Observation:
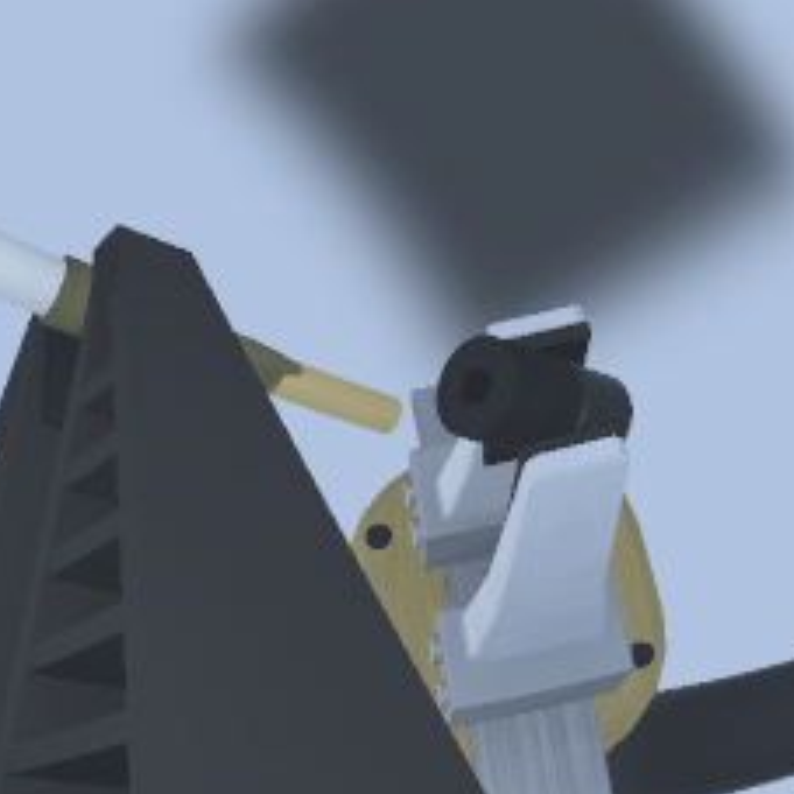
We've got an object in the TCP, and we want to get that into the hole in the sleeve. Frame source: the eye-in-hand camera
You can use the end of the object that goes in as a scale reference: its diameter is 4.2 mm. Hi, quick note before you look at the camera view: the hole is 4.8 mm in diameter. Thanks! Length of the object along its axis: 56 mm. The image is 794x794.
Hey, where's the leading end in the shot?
(391, 416)
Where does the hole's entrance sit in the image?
(474, 385)
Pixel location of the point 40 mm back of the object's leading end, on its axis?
(46, 285)
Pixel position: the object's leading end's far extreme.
(381, 413)
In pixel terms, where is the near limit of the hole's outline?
(489, 389)
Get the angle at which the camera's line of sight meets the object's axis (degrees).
60°
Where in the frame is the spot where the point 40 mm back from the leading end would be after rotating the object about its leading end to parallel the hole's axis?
(60, 313)
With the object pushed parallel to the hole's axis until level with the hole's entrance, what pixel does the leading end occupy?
(451, 432)
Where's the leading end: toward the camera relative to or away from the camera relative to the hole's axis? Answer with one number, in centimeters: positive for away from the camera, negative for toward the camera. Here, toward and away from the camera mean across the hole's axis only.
0.1
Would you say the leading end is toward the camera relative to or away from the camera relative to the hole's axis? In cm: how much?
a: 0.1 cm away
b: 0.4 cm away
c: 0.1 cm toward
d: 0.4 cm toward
a
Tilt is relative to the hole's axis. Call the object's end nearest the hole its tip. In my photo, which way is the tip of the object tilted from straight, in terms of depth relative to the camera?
Toward the camera
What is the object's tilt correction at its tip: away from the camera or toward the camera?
The tip needs 11° away from the camera.
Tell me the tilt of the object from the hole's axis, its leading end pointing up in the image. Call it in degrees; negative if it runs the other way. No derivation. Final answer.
-3
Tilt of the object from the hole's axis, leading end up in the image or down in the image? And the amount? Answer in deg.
down, 3°
